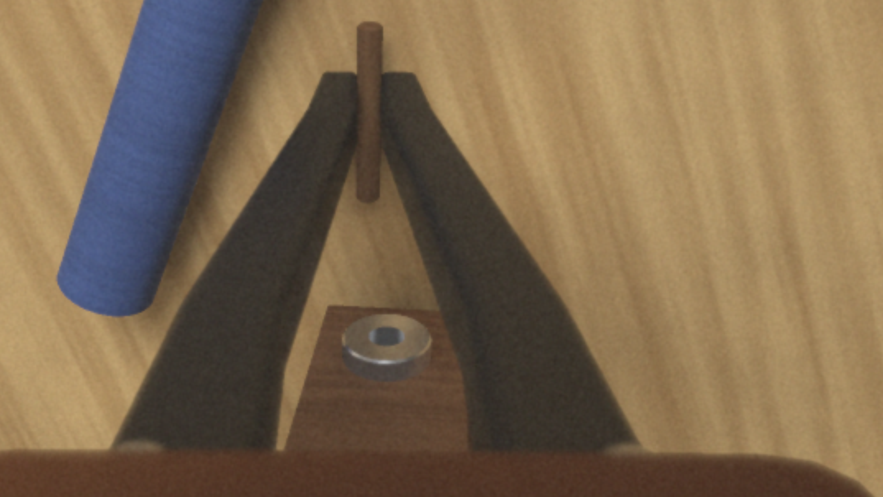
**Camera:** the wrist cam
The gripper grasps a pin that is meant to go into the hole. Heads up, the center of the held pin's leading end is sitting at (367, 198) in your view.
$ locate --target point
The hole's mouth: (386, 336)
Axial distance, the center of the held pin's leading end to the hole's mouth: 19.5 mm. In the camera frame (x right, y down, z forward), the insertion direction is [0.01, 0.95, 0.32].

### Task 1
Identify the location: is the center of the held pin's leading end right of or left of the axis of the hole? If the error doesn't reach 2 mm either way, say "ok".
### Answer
Left
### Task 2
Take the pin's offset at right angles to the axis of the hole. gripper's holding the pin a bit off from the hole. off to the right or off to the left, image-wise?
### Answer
to the left
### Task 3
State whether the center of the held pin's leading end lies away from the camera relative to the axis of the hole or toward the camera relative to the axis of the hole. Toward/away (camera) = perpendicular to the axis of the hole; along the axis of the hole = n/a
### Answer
Away
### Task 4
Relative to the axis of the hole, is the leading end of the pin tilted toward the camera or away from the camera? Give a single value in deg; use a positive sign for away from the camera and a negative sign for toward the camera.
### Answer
5
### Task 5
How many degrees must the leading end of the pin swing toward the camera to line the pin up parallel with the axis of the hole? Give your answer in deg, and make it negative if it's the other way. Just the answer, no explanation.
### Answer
5
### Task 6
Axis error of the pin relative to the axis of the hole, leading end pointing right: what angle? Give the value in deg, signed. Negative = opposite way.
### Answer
-1
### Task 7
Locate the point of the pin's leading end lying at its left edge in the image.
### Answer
(358, 198)
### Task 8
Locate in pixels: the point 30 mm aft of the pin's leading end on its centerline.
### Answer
(369, 58)
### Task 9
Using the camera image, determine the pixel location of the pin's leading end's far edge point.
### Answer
(367, 193)
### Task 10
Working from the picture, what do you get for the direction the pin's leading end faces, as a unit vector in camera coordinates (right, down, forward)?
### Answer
[-0.01, 0.91, 0.41]
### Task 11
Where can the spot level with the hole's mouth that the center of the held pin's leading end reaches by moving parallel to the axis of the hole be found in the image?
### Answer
(368, 284)
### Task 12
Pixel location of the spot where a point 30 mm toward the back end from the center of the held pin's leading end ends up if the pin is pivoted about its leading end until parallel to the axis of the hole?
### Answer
(366, 53)
